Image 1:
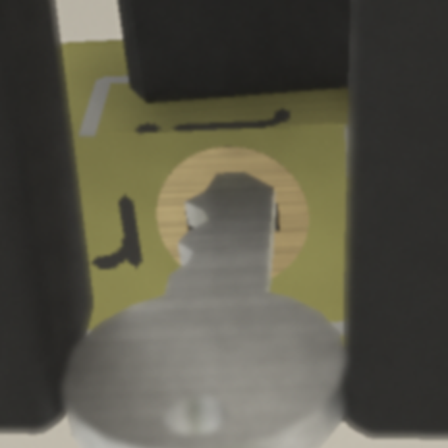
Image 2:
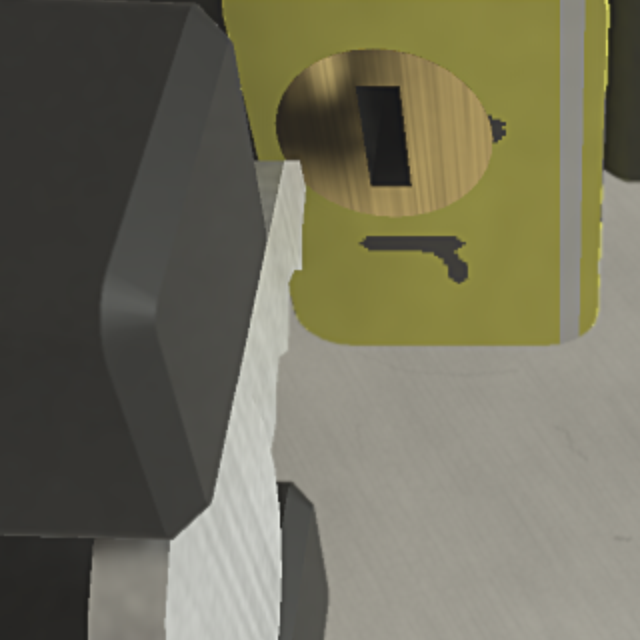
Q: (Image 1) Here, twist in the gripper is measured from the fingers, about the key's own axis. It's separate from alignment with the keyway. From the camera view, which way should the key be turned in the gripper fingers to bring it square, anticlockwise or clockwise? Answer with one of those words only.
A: clockwise
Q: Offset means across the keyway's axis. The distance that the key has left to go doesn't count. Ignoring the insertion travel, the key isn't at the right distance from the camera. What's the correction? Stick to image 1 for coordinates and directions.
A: Move it farther from the camera.
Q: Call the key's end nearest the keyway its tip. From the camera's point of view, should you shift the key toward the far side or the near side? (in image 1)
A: The far side
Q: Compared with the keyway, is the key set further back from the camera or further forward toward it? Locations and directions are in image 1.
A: Further forward
